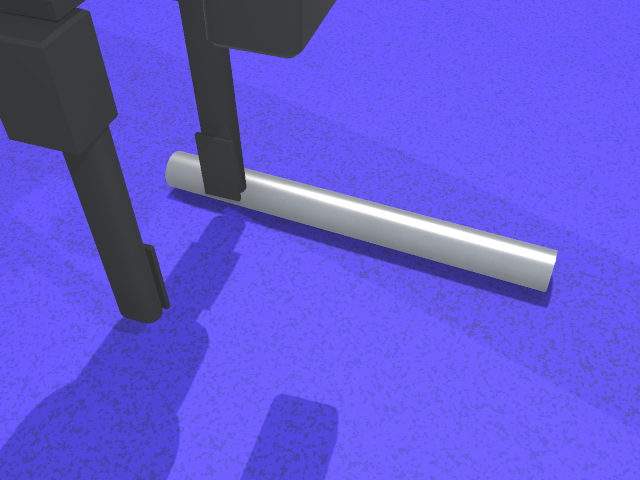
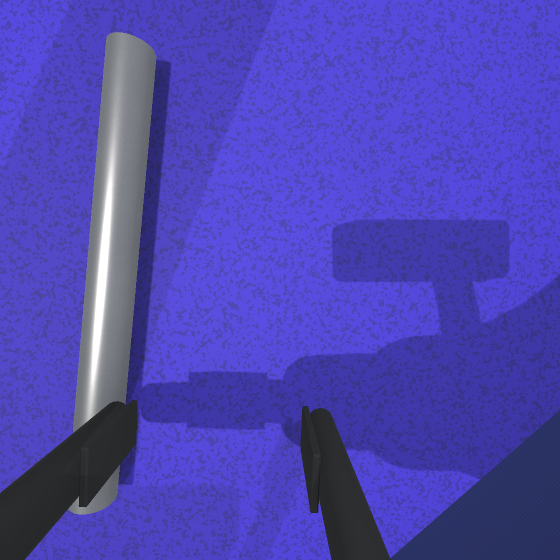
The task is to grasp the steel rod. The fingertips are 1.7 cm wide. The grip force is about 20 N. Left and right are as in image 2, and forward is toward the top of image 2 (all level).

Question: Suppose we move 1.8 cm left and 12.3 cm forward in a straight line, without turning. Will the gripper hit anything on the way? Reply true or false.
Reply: true
